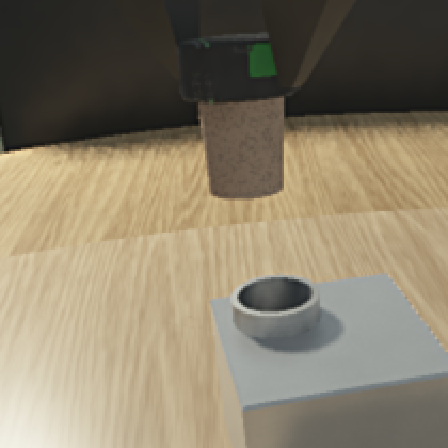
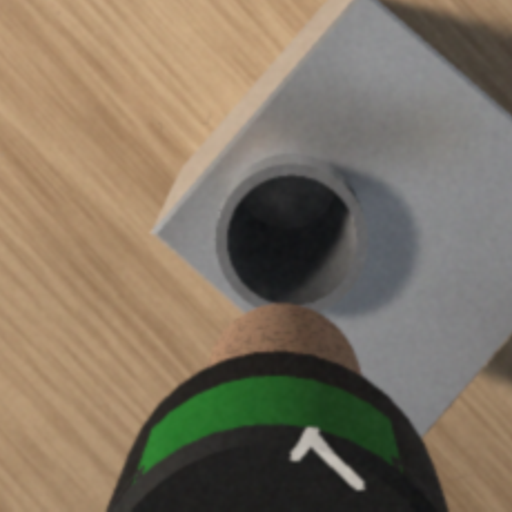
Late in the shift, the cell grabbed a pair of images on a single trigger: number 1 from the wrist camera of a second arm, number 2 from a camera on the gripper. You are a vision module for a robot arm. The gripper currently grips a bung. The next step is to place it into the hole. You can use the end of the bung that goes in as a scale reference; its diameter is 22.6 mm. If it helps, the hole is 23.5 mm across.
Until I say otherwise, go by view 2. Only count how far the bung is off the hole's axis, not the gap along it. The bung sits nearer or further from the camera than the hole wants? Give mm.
Further, 7 mm.

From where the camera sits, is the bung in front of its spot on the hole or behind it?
behind

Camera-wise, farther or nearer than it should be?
Farther

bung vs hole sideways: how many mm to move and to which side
2 mm, right

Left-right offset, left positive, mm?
2 mm

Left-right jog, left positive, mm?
-2 mm

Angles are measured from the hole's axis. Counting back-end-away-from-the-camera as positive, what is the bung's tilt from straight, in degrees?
-4 degrees

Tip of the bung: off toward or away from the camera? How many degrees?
Away, 4°

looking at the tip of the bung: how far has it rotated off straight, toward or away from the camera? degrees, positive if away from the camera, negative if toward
+4°
